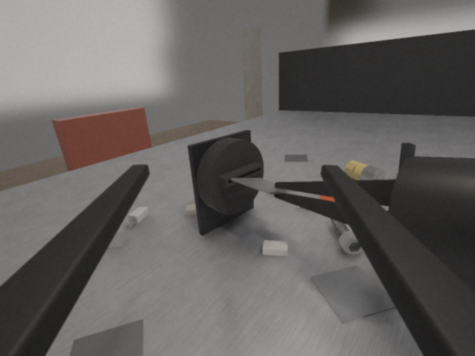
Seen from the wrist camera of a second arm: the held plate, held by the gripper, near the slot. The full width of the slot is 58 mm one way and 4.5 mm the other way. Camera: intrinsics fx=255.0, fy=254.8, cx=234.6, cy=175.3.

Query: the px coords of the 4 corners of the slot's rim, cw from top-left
[228, 181], [260, 167], [260, 170], [228, 184]
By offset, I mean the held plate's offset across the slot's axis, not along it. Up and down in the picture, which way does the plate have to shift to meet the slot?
Up
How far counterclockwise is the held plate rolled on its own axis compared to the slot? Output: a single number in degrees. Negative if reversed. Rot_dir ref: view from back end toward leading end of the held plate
-19
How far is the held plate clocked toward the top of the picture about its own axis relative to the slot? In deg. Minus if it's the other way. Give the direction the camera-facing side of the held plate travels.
19
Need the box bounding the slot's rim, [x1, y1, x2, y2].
[228, 167, 260, 184]
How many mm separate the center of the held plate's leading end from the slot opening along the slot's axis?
9 mm
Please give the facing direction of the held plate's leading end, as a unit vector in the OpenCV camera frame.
[-0.71, -0.25, 0.66]
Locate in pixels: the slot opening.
[245, 175]
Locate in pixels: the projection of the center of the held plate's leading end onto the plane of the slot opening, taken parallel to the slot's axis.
[241, 177]
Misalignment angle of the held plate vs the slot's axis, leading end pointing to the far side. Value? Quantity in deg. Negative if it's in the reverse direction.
-3
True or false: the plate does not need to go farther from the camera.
False
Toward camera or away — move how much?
5 mm away from the camera.
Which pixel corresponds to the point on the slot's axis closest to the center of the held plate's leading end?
[250, 177]
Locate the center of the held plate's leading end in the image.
[247, 178]
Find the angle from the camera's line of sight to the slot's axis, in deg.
48°
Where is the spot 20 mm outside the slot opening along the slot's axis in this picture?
[257, 179]
